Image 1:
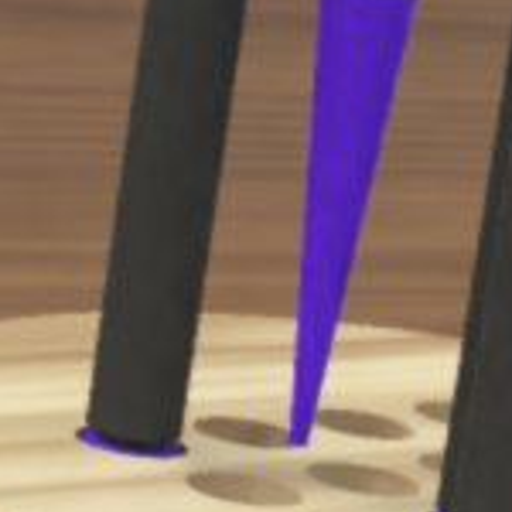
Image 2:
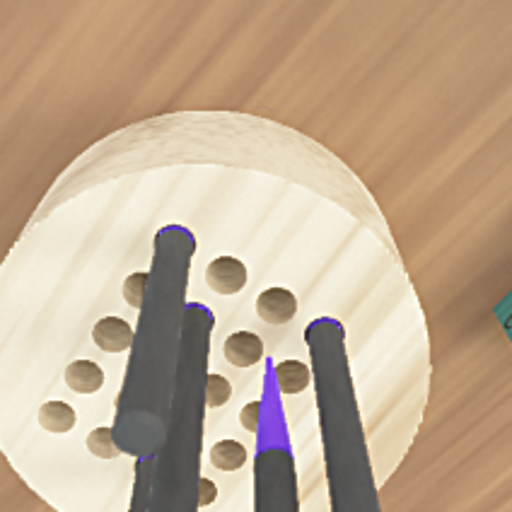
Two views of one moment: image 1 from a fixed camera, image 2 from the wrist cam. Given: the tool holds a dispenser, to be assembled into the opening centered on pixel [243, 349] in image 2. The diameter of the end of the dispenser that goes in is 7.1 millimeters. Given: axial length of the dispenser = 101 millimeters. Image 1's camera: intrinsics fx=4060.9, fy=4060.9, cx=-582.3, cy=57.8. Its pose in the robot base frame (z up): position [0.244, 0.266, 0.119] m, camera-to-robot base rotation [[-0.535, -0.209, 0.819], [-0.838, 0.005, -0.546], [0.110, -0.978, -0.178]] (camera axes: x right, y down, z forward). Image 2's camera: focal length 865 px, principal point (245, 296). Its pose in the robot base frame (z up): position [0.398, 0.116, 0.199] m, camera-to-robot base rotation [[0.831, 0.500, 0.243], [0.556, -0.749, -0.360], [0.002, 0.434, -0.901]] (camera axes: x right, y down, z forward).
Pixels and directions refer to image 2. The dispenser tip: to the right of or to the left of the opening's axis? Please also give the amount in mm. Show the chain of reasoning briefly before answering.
Leading end at (269, 358), opening at (243, 349)
Gap along the axis ≈ 1.2 mm
Pushed straight in, it lands at (268, 356)
Its miss has a component of 25.5 px to the right
Scale that way ≈ 4.82 px/mm
Offset = 25.5 / 4.82 = 5.3 mm
Answer: Right, 5.3 mm

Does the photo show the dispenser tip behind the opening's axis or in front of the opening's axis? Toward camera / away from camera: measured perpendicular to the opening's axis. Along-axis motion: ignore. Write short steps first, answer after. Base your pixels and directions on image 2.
Image 2: leading end at (269, 358), opening at (243, 349)
Image 1: leading end at (298, 444), opening at (362, 479)
Let g be the gap along the axis, d the offset away from image 2's camera, and s the offset to the right in image 2
s ≈ 5.3 mm
In image 2 it looks 2.0 mm out along the axis: 0.49 g + 0.87 d - 0.03 s = 2.0
In image 1 it looks 1.7 mm out along the axis: 0.97 g + 0.24 d + 0.03 s = 1.7
Solving: g = 1.1 mm, d = 1.8 mm
Answer: Behind
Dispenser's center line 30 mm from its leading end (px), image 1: (359, 53)
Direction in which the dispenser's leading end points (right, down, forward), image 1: [-0.11, 0.98, 0.18]
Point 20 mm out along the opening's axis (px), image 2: (243, 401)
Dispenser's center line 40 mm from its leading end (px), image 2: (275, 480)
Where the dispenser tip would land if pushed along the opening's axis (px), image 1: (295, 459)

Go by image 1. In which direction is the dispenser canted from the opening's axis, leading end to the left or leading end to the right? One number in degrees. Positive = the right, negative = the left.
0
